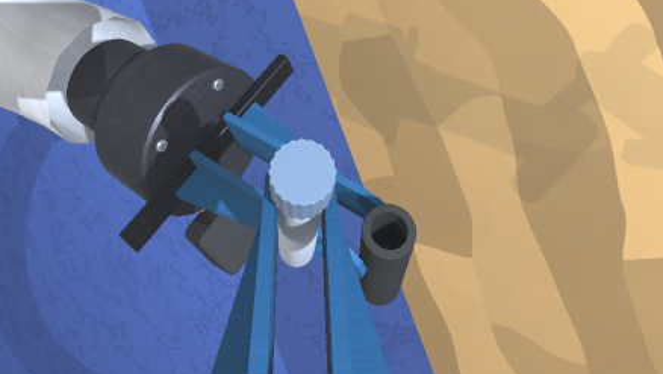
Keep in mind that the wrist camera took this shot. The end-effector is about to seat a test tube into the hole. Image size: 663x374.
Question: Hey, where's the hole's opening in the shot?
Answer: [389, 230]
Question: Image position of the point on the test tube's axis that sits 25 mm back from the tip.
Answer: [297, 232]
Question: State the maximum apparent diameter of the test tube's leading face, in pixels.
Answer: 33 px
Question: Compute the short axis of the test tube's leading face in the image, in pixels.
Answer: 31 px
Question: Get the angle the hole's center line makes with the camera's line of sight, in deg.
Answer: 17 degrees
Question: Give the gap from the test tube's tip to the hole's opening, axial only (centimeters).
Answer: 0.4 cm
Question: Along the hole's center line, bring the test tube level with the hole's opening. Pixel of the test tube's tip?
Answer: [297, 252]
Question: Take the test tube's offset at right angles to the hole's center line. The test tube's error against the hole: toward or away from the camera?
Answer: Toward
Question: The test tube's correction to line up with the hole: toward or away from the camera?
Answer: Away
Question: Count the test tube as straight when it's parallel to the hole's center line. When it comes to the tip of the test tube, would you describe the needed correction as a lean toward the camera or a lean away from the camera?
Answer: Toward
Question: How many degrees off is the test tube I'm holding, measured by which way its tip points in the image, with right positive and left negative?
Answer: -4°
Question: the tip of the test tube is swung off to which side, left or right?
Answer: left
